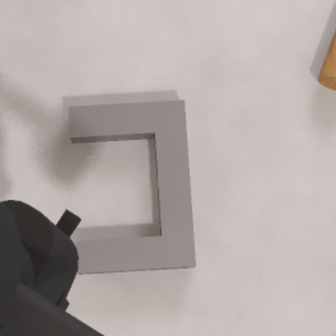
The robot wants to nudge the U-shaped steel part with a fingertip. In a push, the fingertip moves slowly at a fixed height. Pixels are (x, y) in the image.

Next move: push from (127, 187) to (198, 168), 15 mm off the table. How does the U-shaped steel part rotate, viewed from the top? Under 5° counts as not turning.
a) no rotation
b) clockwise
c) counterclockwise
a
